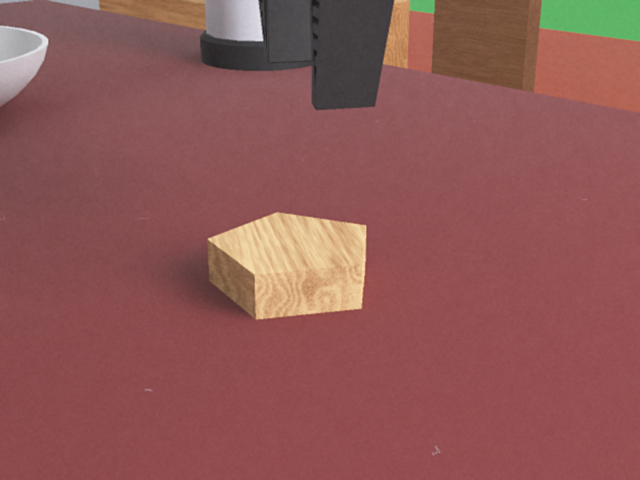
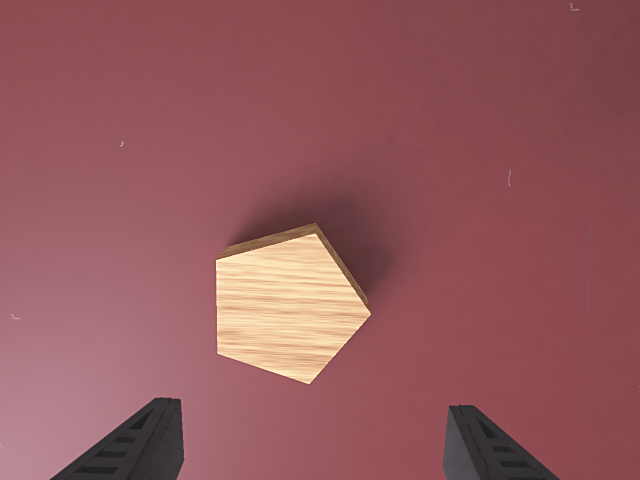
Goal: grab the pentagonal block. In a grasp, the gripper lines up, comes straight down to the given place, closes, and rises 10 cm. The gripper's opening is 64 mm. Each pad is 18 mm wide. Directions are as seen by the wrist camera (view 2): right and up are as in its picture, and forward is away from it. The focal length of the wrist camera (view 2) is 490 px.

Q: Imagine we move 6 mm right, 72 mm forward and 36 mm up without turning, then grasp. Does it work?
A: No

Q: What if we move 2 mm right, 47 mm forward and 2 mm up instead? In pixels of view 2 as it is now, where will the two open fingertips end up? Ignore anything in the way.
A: (226, 369) and (414, 373)

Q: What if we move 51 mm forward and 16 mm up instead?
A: (224, 327) and (407, 332)

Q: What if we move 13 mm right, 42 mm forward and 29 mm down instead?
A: (257, 466) and (451, 471)
